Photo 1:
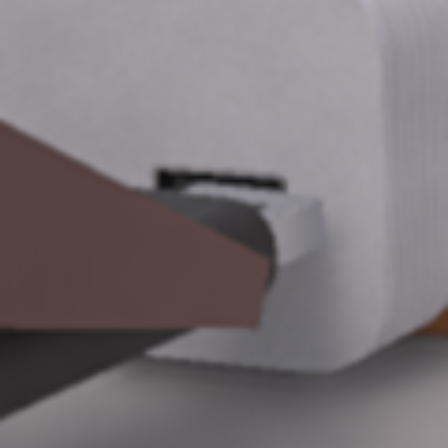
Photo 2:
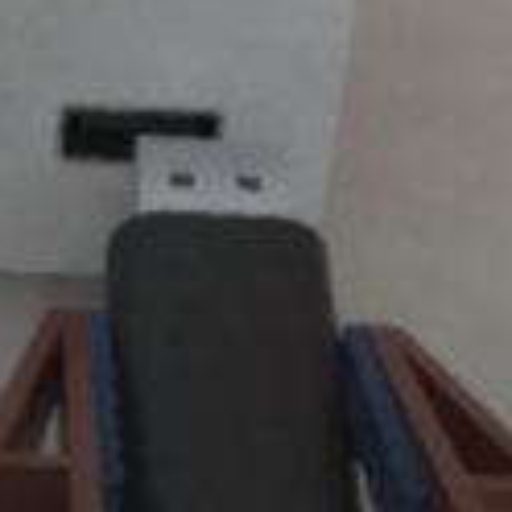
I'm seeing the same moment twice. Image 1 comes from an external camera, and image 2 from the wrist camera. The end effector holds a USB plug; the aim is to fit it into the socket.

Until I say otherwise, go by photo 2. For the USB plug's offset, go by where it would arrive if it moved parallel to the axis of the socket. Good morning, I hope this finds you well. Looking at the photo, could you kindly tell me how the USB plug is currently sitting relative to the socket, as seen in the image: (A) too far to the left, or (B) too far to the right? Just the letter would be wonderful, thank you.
B

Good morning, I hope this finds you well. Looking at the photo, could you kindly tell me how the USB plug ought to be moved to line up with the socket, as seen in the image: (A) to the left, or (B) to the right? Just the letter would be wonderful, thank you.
A

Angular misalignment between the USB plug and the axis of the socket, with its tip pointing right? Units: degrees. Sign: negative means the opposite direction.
0

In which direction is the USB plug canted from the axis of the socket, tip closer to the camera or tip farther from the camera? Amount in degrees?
0°

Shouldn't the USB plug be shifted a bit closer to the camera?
Yes
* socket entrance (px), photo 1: (219, 200)
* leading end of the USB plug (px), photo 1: (262, 215)
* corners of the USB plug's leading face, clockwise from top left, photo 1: (199, 183), (325, 196), (325, 247), (200, 233)
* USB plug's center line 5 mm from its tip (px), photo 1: (232, 227)
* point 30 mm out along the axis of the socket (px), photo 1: (15, 277)
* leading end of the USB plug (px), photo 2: (208, 161)
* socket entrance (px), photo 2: (139, 136)
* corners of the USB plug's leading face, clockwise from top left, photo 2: (136, 134), (286, 142), (278, 187), (132, 178)
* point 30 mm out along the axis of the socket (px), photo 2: (146, 390)
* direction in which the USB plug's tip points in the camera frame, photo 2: [0.00, -0.65, 0.76]
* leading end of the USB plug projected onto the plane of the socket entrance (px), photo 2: (207, 142)
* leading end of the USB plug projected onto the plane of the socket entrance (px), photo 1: (276, 209)
